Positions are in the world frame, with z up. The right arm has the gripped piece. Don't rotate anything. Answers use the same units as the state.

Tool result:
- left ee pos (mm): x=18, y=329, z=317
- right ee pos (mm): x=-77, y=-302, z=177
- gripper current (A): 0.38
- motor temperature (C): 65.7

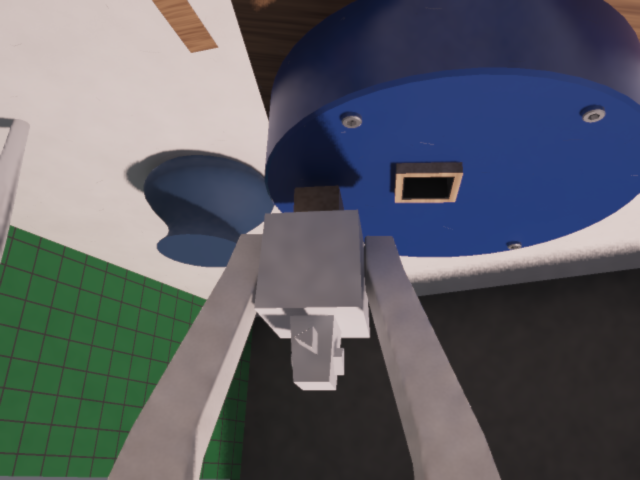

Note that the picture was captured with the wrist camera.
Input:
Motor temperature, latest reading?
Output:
65.7 C
